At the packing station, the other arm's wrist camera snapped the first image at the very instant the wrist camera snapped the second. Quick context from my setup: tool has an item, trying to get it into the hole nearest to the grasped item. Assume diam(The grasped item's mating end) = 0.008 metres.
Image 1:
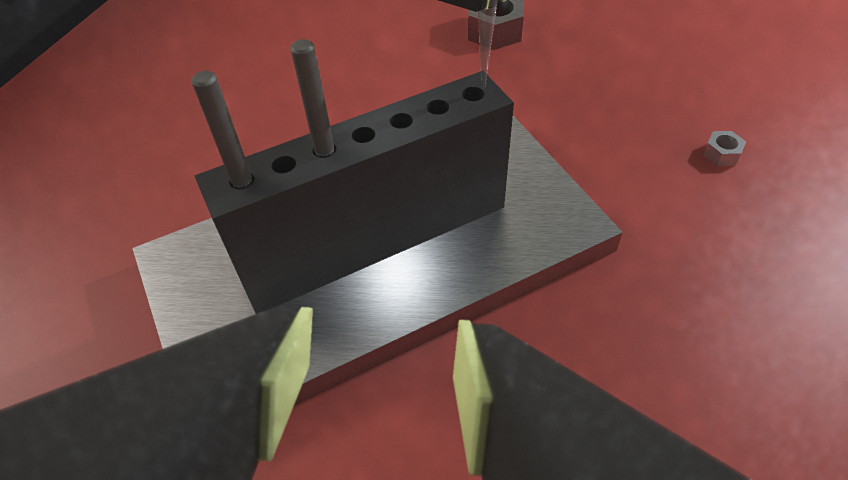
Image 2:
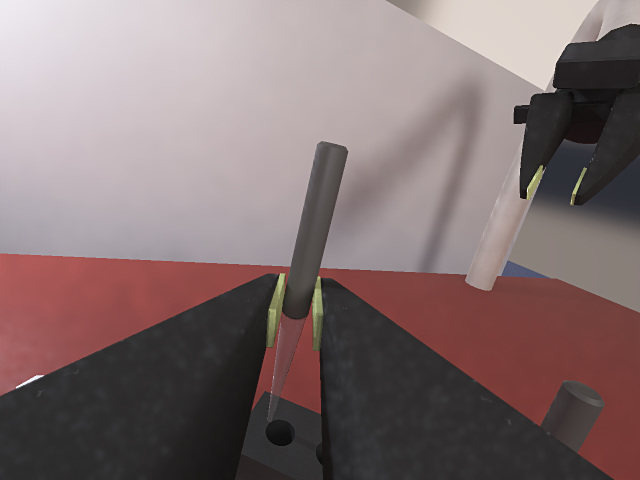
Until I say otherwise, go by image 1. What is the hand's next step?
Shift the item 0.45 cm left and 0.20 cm toward the camera. Then guide it straight in.
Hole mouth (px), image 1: [473, 93]
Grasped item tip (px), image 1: [483, 87]
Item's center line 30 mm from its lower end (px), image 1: [485, 29]
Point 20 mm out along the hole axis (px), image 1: [474, 56]
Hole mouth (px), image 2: [280, 432]
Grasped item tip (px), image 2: [269, 420]
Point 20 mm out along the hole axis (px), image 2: [292, 384]
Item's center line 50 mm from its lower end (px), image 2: [299, 290]
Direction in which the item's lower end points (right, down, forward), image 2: [-0.22, 0.94, 0.26]
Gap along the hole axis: 0.21 cm
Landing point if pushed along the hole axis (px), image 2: [268, 425]
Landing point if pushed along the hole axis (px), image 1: [483, 91]

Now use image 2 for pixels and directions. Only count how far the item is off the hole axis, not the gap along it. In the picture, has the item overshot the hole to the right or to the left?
It has overshot to the left.

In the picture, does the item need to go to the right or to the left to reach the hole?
It needs to go to the right.
